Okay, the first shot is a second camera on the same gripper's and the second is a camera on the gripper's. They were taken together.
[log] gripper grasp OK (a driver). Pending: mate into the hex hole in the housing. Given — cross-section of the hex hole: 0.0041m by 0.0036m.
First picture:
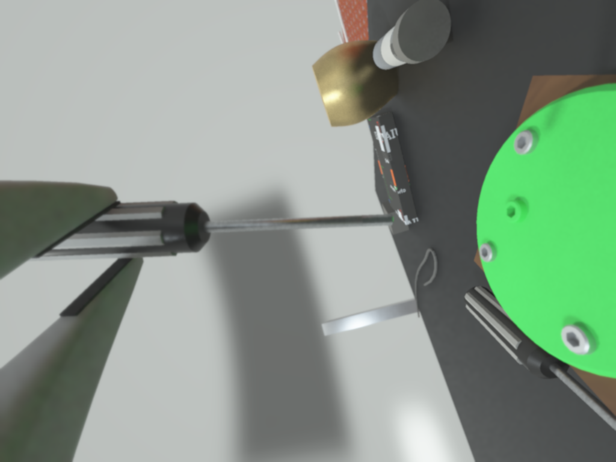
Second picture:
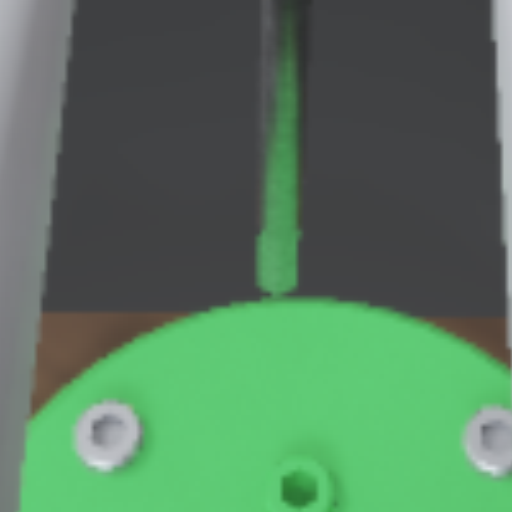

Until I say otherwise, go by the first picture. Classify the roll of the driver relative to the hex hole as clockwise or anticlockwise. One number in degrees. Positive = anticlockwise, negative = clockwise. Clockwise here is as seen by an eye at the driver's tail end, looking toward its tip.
0
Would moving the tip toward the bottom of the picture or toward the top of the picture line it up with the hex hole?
Up
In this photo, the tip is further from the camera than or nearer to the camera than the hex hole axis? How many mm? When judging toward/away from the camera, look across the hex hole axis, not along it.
3.8 mm further
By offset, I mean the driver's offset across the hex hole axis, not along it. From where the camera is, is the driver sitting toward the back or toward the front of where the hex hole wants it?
back
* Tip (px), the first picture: (392, 219)
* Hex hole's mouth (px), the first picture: (510, 211)
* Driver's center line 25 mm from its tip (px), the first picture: (315, 222)
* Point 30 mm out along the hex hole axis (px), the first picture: (413, 215)
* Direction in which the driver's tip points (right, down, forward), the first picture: [1.00, -0.04, -0.02]
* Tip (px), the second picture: (277, 278)
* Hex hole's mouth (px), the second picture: (299, 488)
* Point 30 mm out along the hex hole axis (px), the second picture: (306, 340)
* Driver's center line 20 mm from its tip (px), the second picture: (281, 153)
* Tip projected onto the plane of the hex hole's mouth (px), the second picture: (272, 458)
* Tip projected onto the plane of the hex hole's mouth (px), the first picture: (502, 215)
